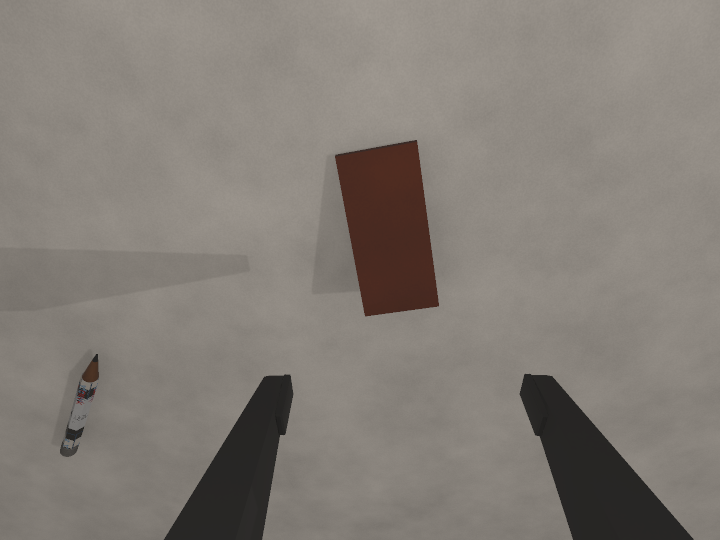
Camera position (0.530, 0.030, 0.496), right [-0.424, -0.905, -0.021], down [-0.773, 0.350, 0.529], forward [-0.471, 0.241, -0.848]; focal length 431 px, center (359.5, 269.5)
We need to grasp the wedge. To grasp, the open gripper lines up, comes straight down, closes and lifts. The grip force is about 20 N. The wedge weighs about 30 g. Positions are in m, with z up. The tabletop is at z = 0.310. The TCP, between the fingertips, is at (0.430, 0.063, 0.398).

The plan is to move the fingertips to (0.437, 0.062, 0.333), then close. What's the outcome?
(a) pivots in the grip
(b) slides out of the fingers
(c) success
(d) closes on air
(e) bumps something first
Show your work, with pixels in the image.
Open fingertips: (310, 262) and (476, 260)
Their height above the table: 0.023 m
Way in: clear.
Between the pads: nothing. They close 0.006 m short of it.
Answer: d

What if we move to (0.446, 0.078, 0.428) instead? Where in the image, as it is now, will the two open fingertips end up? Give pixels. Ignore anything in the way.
(193, 447) and (482, 448)

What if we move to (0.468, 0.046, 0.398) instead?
(278, 274) and (551, 271)
